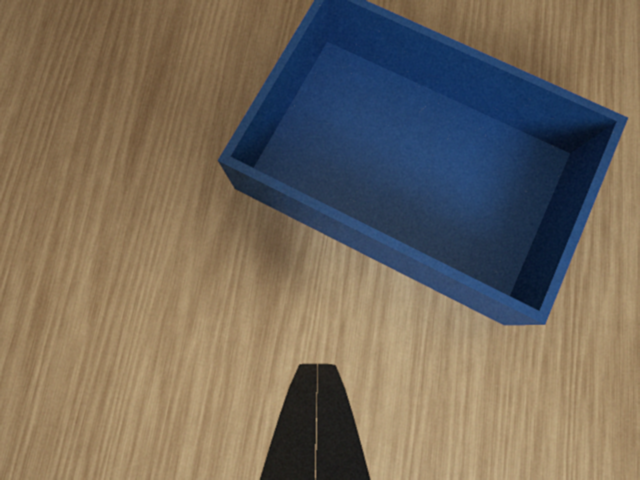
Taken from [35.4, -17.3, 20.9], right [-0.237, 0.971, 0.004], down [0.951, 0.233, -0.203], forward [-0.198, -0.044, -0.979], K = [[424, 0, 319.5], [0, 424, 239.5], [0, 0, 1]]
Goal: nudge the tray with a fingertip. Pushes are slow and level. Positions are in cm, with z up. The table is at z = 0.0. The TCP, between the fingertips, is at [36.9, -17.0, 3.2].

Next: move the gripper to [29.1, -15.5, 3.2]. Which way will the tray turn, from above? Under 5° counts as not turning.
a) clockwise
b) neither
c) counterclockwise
b

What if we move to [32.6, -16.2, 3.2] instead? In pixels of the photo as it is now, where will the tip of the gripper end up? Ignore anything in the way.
[359, 270]
